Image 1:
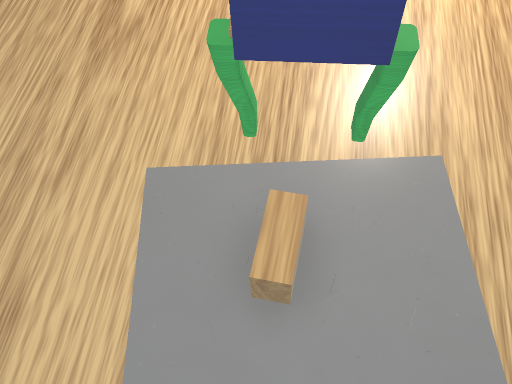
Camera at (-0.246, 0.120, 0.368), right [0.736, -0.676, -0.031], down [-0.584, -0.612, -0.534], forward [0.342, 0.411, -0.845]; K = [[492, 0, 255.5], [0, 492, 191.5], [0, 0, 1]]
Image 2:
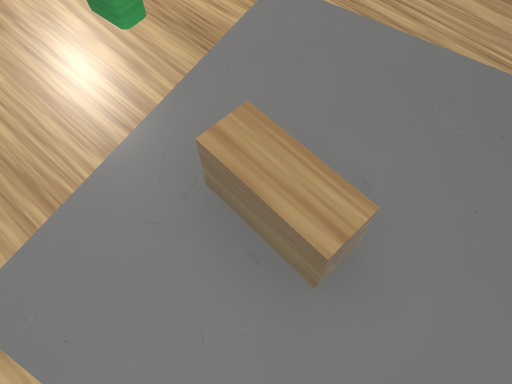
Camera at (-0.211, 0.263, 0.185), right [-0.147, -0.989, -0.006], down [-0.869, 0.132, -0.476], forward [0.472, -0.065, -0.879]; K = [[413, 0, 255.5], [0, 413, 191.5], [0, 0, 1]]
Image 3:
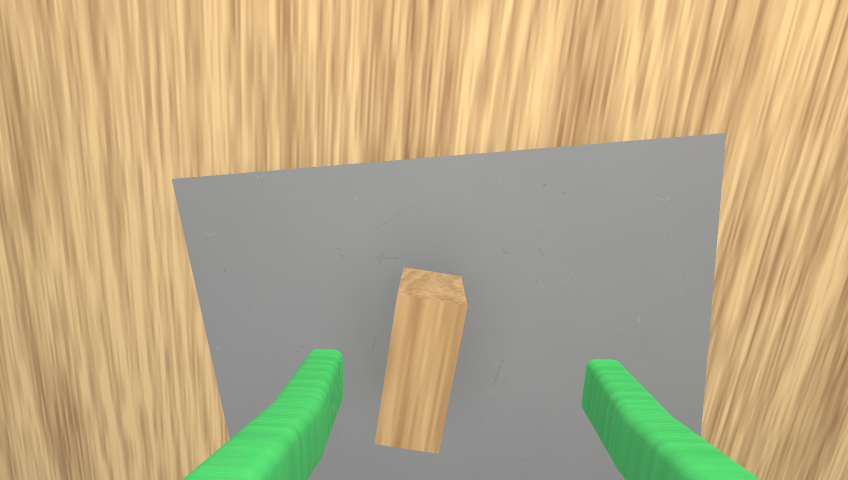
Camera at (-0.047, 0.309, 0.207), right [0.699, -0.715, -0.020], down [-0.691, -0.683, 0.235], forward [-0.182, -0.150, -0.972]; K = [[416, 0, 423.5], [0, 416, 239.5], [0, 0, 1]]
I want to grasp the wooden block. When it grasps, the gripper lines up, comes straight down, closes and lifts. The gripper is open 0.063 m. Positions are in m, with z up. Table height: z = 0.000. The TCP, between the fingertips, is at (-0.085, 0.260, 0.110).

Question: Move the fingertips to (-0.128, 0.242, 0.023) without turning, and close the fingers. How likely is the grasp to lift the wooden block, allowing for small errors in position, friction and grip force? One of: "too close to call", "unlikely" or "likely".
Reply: likely

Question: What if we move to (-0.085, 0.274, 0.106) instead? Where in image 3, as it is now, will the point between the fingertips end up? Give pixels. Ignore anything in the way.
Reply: (425, 338)

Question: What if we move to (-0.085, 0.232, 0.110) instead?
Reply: (535, 446)

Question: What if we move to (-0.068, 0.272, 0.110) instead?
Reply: (478, 306)

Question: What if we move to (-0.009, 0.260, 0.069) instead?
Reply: (622, 161)

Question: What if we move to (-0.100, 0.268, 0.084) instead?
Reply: (407, 348)

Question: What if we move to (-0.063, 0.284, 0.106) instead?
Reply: (459, 256)
